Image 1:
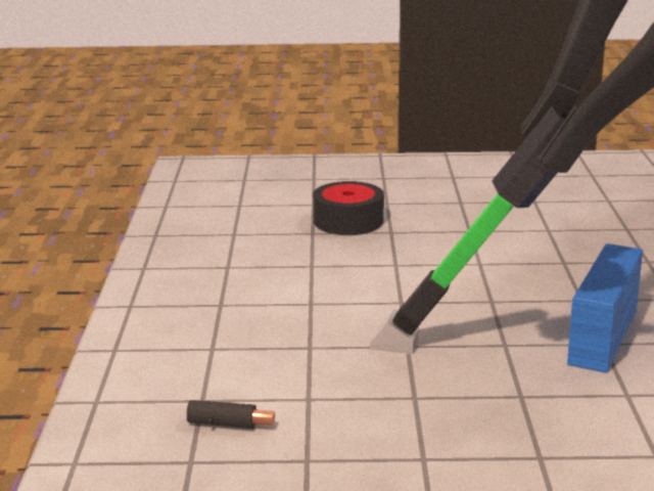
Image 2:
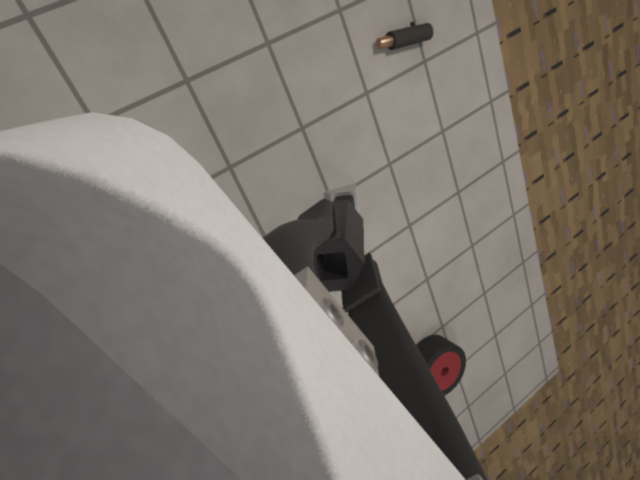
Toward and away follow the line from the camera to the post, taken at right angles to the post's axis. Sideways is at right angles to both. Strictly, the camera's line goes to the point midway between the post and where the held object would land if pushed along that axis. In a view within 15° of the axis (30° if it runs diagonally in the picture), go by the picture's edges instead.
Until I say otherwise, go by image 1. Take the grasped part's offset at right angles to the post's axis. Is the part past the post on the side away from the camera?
No

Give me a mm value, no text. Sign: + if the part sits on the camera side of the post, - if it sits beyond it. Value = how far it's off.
24.0
